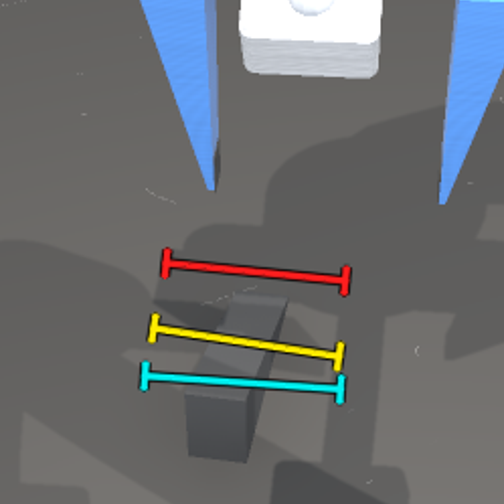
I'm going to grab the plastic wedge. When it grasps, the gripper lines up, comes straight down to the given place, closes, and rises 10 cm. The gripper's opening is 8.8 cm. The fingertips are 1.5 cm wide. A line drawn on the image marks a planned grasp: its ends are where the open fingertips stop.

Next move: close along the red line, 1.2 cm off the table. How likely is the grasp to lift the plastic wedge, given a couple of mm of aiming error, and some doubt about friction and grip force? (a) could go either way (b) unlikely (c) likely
b
